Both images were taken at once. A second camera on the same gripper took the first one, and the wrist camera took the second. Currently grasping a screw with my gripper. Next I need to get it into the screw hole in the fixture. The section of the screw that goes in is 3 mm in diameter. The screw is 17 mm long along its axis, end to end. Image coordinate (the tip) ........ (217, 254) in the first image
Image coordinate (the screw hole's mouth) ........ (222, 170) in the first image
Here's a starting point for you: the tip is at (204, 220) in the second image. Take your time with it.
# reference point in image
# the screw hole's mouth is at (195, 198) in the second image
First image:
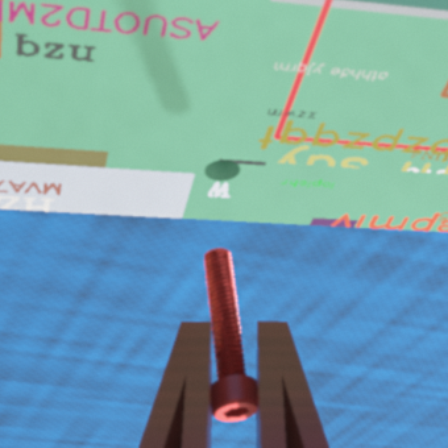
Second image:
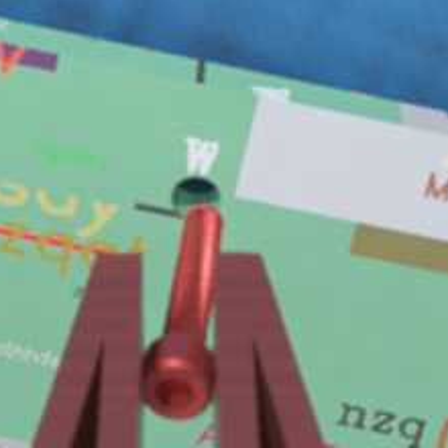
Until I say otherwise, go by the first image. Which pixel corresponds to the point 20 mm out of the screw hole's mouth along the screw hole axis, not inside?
(232, 347)
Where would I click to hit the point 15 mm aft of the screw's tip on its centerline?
(234, 395)
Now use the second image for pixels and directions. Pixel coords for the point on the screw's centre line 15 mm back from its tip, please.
(177, 374)
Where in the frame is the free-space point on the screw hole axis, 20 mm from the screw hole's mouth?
(180, 388)
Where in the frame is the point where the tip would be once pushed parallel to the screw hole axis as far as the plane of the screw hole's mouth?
(208, 155)
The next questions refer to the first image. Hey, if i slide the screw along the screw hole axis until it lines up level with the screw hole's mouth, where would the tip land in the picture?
(213, 190)
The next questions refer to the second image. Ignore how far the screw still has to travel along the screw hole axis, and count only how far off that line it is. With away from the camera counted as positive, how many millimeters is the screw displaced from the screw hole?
-4.0 mm
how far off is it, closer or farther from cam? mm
closer, 4.0 mm
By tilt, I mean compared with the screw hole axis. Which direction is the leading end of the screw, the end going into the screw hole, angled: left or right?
right
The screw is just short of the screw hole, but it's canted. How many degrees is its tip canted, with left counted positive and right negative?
-4°
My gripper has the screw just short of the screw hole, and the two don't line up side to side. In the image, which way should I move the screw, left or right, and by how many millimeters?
Left, 0.8 mm
